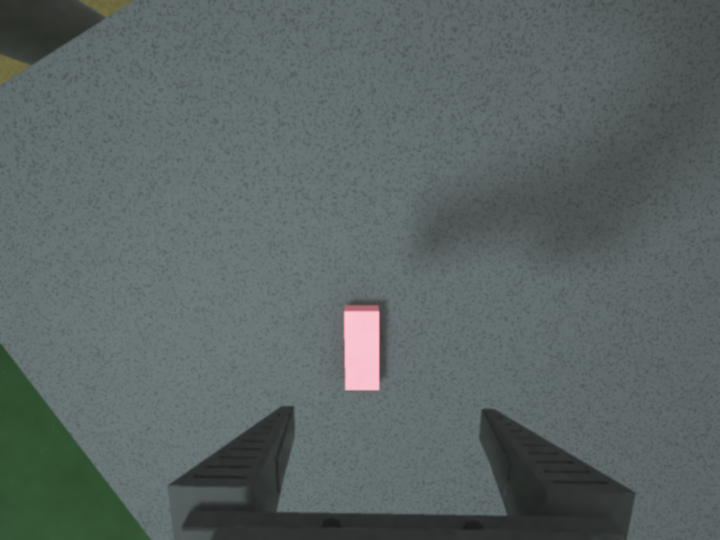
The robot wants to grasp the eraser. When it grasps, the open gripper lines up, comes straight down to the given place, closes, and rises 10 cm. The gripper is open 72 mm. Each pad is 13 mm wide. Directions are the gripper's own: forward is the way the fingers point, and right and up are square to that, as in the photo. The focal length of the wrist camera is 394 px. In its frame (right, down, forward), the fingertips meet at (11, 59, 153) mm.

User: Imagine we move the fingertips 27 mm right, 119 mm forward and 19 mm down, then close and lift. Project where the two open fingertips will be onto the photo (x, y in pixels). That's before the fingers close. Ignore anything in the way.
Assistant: (363, 343) and (467, 344)

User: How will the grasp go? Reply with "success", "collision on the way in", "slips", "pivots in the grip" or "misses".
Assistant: collision on the way in
